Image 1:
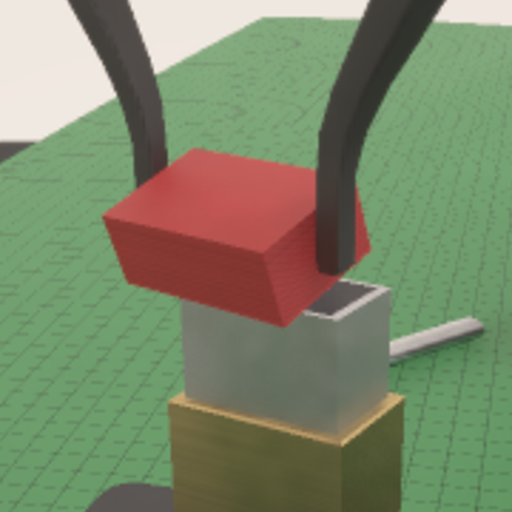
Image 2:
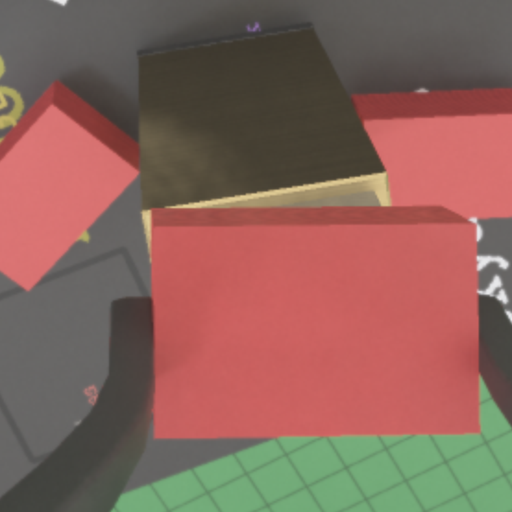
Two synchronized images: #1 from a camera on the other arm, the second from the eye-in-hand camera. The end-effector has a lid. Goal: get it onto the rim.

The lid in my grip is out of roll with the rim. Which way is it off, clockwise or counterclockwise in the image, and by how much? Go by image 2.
Clockwise, by 9.5°.
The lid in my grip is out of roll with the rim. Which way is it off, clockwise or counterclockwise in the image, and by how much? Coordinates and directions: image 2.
Clockwise, by 9.5°.
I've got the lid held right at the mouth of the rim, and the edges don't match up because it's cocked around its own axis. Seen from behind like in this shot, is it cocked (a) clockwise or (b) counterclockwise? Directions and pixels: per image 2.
a
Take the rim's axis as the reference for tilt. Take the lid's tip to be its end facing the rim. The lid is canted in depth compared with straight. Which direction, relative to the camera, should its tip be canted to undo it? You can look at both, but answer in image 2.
Toward the camera
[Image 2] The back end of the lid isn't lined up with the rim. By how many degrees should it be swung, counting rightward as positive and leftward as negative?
-4.8°
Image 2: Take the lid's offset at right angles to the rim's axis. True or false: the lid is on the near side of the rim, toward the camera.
True
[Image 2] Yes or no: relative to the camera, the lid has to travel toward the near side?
No
